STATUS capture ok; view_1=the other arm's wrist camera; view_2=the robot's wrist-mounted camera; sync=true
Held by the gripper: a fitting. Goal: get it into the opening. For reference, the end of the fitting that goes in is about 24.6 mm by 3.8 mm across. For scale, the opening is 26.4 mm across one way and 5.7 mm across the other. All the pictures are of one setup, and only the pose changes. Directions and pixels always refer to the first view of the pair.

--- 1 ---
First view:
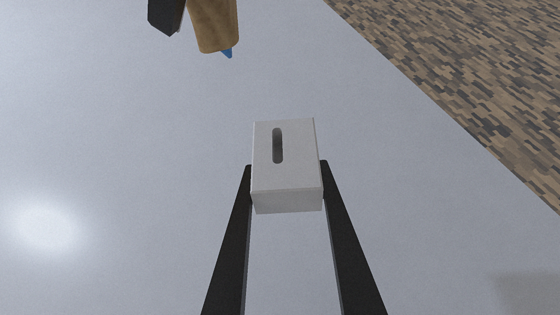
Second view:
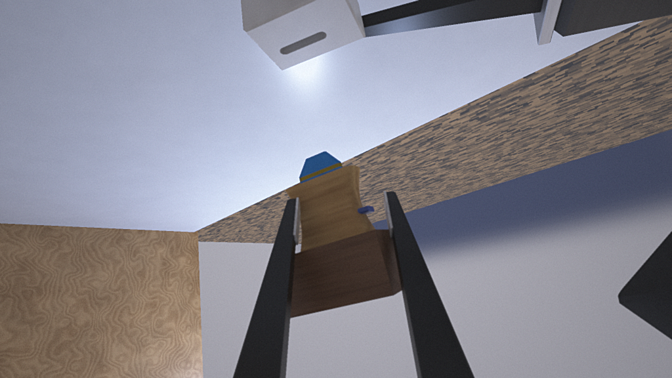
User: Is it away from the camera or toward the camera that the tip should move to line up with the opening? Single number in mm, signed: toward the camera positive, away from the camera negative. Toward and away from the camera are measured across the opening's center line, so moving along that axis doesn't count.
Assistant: 10

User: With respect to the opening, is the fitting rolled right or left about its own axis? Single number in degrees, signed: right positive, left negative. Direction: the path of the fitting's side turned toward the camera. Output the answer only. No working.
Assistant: 5

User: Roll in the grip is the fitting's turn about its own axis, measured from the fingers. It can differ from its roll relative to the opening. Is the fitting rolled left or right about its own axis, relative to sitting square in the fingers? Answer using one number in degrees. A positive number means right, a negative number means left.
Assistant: 23
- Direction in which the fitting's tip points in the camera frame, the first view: [0.19, 0.55, 0.81]

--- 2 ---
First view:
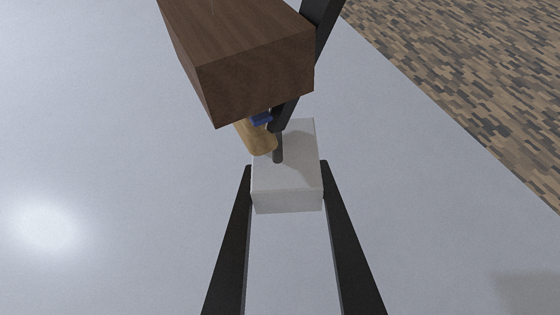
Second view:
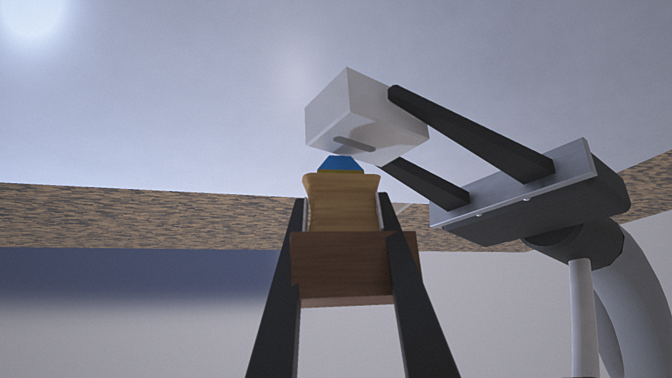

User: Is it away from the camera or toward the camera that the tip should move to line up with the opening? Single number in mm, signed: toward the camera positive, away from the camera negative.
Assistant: 2

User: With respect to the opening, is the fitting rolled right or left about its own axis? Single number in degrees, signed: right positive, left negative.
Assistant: 26

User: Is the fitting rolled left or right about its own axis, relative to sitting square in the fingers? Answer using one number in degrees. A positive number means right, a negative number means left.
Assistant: -13
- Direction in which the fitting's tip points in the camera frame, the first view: [0.06, 0.62, 0.78]
